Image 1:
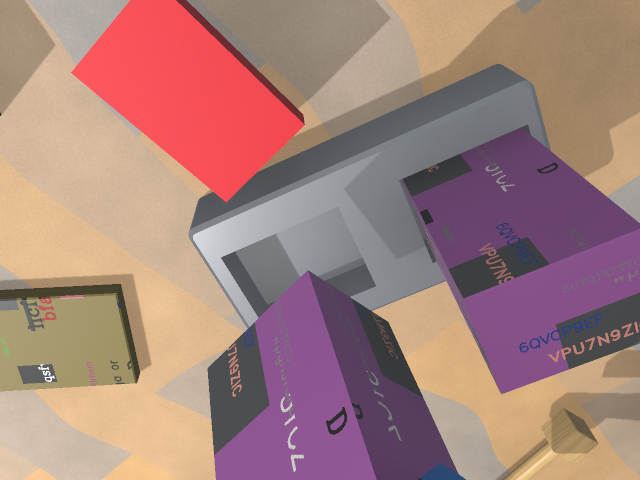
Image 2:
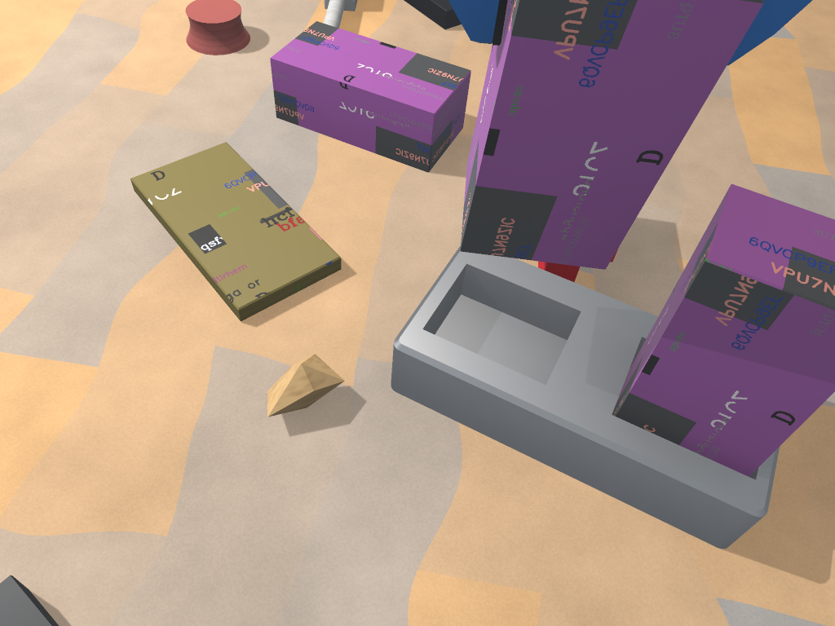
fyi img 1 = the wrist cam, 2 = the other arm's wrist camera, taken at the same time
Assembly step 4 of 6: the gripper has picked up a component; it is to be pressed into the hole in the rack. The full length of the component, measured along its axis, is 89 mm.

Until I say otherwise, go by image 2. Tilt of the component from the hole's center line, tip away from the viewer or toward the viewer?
away

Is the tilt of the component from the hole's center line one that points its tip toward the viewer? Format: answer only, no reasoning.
no

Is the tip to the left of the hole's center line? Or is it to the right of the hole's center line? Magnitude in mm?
0.5 mm right

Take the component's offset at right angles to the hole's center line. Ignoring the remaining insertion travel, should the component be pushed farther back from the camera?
No.

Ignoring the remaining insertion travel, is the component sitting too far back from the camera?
Yes.

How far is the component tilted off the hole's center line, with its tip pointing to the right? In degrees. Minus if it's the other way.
-3

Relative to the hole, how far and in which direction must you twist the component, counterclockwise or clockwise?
Twist it 23° clockwise.

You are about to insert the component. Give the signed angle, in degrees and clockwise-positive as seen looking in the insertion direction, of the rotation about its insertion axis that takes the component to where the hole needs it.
+23°
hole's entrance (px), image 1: x=300, y=272
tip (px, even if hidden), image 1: x=299, y=343
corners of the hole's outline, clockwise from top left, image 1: x=220, y=257, x=338, y=206, x=376, y=286, x=266, y=330
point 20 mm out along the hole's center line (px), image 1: x=302, y=303
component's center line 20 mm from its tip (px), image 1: x=312, y=396
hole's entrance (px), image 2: x=503, y=320
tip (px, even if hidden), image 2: x=533, y=215
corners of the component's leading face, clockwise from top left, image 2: x=468, y=166, x=599, y=183, x=603, y=268, x=461, y=251
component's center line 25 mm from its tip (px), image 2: x=554, y=159
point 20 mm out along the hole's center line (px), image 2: x=513, y=282
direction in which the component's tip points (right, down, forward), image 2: [-0.08, 0.48, 0.87]
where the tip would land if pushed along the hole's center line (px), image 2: x=507, y=311
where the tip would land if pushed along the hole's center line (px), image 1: x=294, y=263
